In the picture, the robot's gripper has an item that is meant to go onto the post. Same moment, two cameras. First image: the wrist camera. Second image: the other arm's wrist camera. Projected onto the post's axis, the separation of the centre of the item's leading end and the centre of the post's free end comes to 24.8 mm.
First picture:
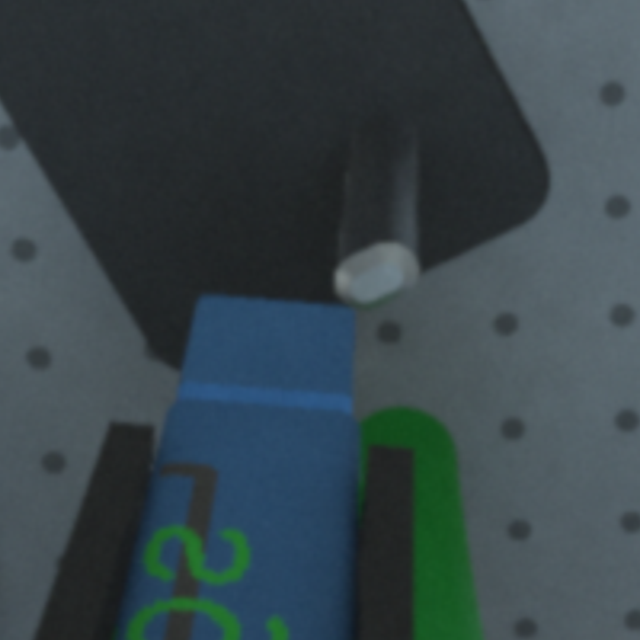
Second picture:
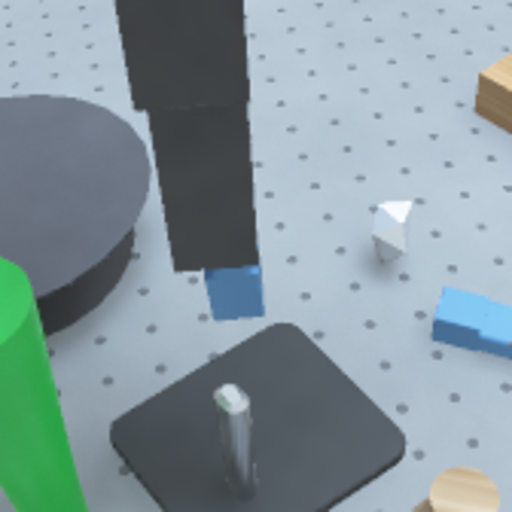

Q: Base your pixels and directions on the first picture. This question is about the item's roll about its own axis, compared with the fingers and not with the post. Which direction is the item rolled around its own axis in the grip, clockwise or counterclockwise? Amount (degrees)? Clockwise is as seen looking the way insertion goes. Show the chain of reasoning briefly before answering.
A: Across its leading end, its midline runs from [194, 349] to [350, 362]
Square in the fingers, that would run from [194, 349] to [350, 362]
So it's rolled about 0°
So: 0°

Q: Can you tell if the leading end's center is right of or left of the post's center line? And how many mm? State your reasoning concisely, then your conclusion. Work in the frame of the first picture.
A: Leading end at [272, 355], post at [376, 282]
Gap along the axis ≈ 24.8 mm
Pushed straight on, it lands at [292, 243]
Its miss has a component of 88.1 px left
Scale that way ≈ 9.42 px/mm
Offset = 88.1 / 9.42 = 9.4 mm
So: 9.4 mm left

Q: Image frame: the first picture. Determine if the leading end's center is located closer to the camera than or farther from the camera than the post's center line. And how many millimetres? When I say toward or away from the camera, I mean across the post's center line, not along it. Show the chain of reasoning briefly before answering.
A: The first picture: leading end at [272, 355], post at [376, 282]
The second picture: leading end at [238, 295], post at [231, 394]
Let g be the gap along the axis, d the offset away from the first picture's camera, and s the offset to the right in the first picture
s ≈ -9.4 mm
In the first picture it looks 6.8 mm out along the axis: 0.43 g + 0.9 d + 0.06 s = 6.8
In the second picture it looks 21.9 mm out along the axis: 0.59 g + 0.06 d - 0.81 s = 21.9
Solving: g = 24.6 mm, d = -3.6 mm
So: 3.6 mm closer

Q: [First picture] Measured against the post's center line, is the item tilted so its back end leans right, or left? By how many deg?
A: 1° right

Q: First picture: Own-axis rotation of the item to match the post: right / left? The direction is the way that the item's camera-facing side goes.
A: left

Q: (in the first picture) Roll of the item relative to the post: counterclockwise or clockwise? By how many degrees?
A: 33° clockwise

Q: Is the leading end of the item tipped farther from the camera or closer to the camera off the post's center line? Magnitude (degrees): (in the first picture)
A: 3° closer

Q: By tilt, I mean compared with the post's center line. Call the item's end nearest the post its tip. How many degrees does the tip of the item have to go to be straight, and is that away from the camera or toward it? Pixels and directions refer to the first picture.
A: 3°, away from the camera
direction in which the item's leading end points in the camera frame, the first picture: [-0.04, -0.28, 0.96]
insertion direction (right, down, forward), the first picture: [-0.02, -0.24, 0.97]
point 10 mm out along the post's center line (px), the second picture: [228, 368]
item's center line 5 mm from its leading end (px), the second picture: [235, 281]
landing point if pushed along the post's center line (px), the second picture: [244, 362]

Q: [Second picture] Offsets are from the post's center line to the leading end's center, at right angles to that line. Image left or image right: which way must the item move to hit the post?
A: Image left

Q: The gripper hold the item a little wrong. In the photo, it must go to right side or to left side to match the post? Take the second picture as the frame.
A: Left side
